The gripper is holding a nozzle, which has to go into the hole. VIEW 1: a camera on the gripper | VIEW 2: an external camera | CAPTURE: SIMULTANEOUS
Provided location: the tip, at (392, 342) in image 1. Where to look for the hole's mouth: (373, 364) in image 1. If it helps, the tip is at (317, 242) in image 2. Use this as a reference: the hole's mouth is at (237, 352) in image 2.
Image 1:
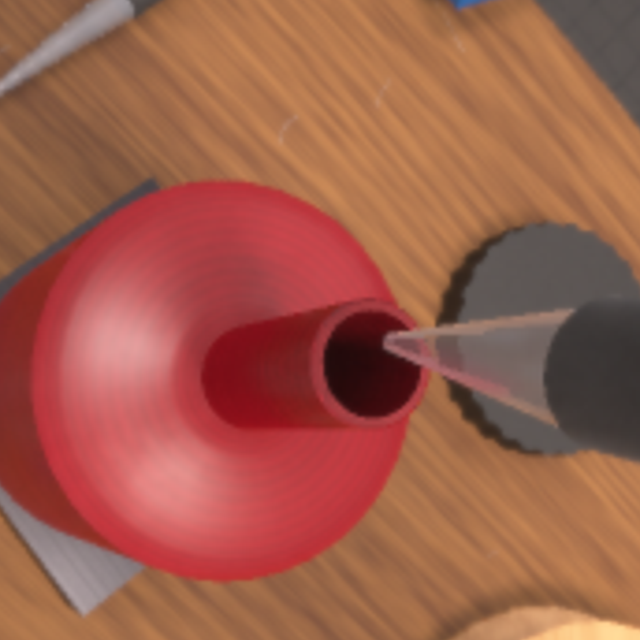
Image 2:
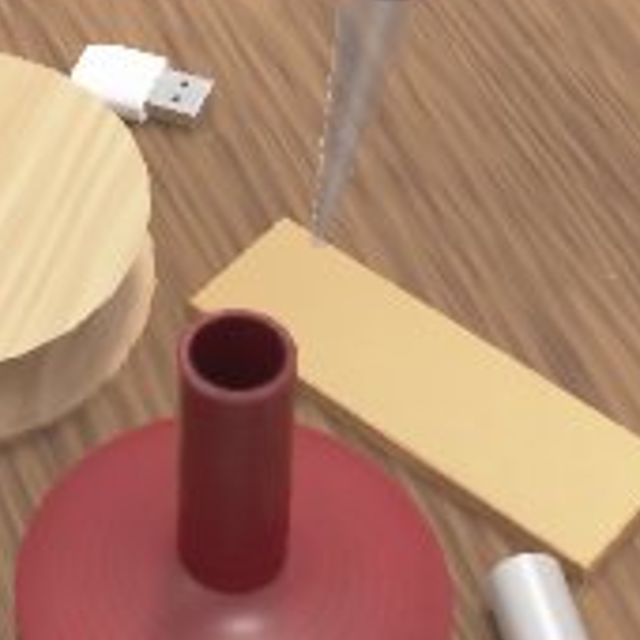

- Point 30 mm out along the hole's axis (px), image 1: (505, 350)
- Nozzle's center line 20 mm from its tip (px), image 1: (477, 354)
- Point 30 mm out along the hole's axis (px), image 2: (241, 191)
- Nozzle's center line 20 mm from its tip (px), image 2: (348, 118)
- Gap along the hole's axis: 26 mm
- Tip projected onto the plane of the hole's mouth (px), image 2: (309, 384)
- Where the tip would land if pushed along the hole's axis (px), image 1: (290, 356)
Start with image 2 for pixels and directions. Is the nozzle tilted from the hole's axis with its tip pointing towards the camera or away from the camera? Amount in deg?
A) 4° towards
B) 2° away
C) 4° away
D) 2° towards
A
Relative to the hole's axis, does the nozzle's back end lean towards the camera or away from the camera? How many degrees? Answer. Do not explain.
4° away
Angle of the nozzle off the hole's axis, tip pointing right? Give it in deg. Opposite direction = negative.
-8
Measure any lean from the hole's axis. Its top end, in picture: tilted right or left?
right
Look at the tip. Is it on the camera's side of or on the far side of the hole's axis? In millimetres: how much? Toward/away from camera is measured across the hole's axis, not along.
4 mm to the camera's side
